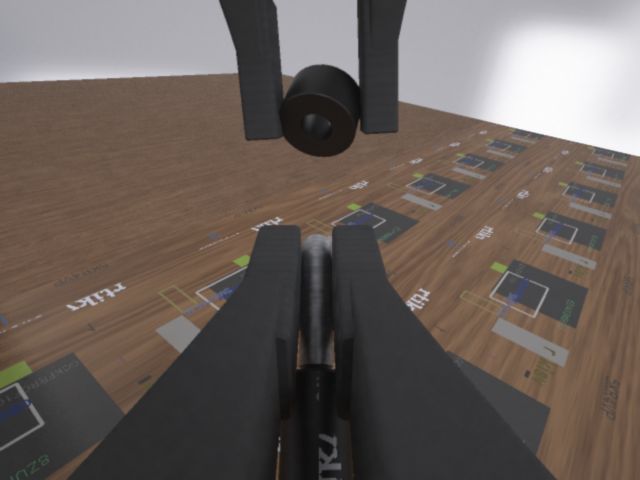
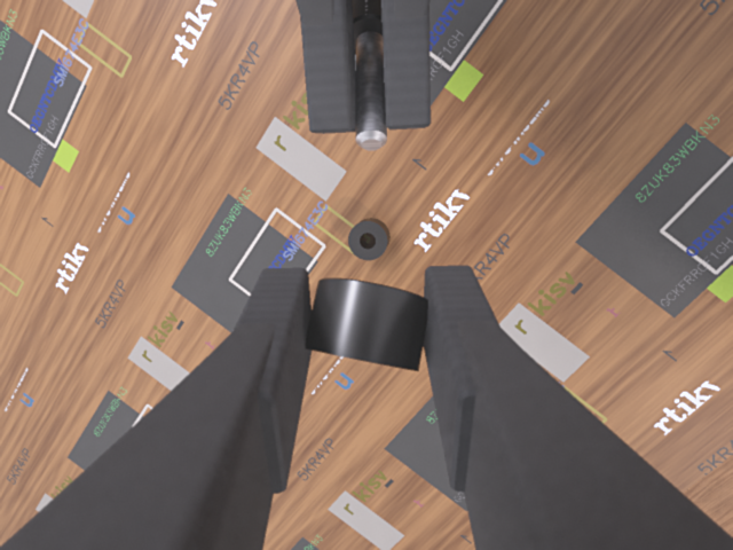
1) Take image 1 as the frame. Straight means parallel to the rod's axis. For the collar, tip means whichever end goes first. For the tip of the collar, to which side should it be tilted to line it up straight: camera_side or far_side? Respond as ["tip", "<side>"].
["tip", "far_side"]

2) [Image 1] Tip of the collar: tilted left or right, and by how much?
Left by 12°

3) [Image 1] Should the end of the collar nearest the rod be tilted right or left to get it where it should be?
right

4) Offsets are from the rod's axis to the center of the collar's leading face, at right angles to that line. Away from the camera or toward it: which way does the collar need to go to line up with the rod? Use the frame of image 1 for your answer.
away
